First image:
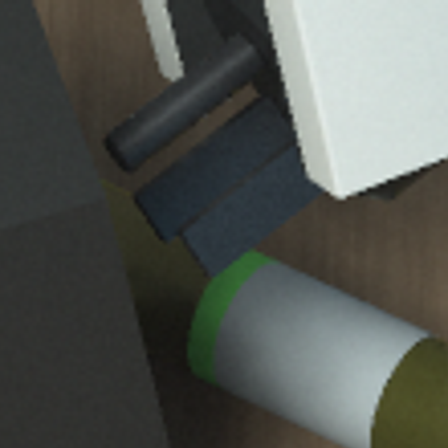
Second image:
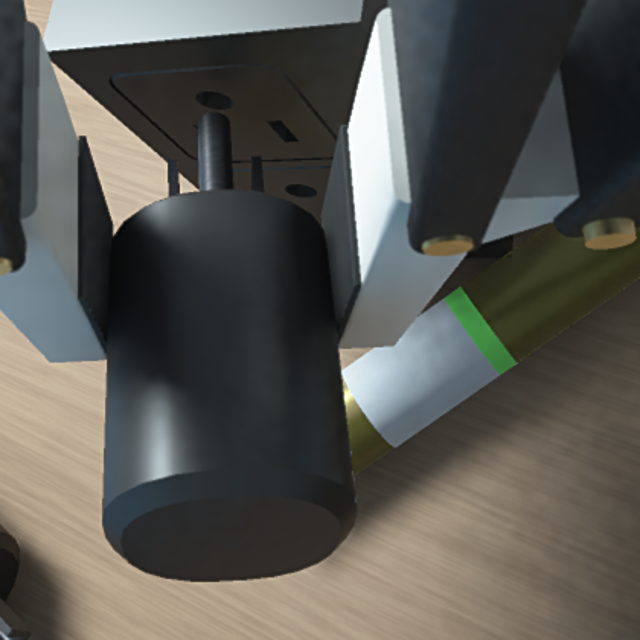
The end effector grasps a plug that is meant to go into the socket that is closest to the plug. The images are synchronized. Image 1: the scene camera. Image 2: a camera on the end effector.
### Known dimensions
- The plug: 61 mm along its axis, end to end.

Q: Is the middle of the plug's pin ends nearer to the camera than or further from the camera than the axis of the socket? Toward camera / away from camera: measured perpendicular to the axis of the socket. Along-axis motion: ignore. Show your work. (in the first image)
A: The first image: tip at (144, 200), socket at (94, 211)
The second image: tip at (214, 147), socket at (231, 118)
Let g be the gap along the axis, d the offset away from the first image's camera, and s the offset downward in the first image
s ≈ 0.4 mm
In the first image it looks 5.3 mm out along the axis: 1.0 g - 0.05 d = 5.3
In the second image it looks -1.8 mm across the axis (right is positive): 0.95 d - 0.31 s = -1.8
Solving: g = 5.2 mm, d = -1.8 mm
Answer: nearer

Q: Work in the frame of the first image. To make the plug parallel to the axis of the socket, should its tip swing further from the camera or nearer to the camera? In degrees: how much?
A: further, 4°

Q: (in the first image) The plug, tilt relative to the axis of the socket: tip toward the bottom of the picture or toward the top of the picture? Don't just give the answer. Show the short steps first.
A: Tip at (144, 200)
10 mm back along its center line: (218, 142)
If it were straight, that would be at (235, 173)
The difference has a component of 34.3 px toward the top of the picture
At about 9.77 px/mm, that's 34.3 / 9.77 = 3.5 mm
Its tail end leans asin(3.5 / 10) = 20° that way, so its tip points toward the bottom of the picture
Answer: down

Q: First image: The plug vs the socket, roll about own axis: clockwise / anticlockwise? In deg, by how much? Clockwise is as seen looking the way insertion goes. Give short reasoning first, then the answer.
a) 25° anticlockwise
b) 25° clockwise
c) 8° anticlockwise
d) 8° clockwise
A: Across its tip, its midline runs from (103, 140) to (184, 260)
Matched to the socket, that would run from (118, 154) to (169, 245)
So it's rolled about 25° clockwise
Answer: b

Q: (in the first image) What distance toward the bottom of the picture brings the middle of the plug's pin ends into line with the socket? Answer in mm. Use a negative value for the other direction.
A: -0.4

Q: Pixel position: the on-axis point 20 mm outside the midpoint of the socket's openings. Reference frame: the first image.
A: (276, 157)

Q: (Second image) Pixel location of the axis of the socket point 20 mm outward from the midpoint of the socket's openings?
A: (209, 241)

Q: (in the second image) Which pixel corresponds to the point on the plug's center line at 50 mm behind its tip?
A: (227, 453)

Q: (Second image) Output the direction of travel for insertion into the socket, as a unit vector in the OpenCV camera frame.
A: [0.15, -0.93, 0.34]

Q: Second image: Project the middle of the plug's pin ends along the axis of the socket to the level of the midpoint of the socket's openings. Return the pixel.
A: (220, 116)

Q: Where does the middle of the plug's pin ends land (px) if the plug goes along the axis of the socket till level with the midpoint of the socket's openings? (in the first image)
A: (96, 215)

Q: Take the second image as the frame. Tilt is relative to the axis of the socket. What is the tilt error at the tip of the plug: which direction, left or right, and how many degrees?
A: Left, 10°

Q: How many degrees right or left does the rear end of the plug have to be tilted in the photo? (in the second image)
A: 10° left.
